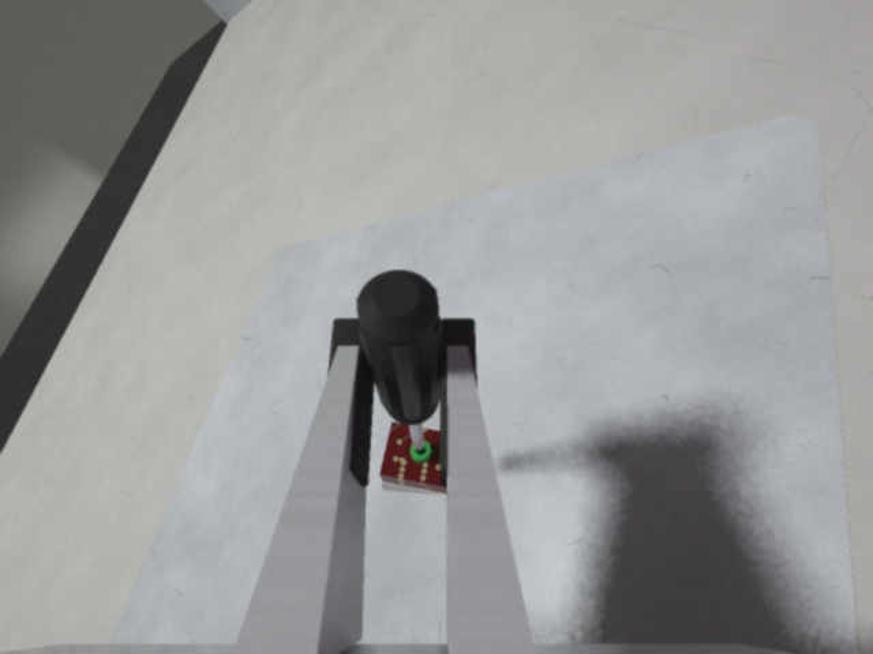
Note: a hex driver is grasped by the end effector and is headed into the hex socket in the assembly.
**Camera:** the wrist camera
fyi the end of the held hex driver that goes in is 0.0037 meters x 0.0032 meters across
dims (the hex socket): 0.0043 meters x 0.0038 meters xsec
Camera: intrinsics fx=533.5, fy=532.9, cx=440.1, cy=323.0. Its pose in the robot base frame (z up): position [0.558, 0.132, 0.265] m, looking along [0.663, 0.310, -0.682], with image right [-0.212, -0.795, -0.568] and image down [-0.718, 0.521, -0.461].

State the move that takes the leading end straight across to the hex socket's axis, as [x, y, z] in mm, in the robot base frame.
[2.5, -1.1, 0.1]
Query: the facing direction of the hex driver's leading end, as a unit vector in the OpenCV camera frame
[0.00, 0.45, 0.89]
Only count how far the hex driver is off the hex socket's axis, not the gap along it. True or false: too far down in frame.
True
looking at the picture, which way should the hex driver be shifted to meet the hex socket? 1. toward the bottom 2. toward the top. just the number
2
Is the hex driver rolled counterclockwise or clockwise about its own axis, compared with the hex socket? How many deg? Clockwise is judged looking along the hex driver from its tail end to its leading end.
Unclear from this view: somewhere between 10° clockwise and 21° counterclockwise. I'd look again from closer, or from another side.
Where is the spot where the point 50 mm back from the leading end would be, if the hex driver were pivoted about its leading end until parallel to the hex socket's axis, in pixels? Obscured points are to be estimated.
(412, 393)
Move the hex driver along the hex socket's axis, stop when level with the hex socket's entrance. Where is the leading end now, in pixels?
(419, 457)
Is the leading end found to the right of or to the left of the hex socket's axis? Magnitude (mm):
Left, 0.3 mm
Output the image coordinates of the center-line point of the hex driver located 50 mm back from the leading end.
(410, 392)
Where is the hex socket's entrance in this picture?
(420, 449)
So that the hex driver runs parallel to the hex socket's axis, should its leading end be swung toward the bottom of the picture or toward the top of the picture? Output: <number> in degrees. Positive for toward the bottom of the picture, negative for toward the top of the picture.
0
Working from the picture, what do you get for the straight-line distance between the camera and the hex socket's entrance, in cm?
19.4 cm
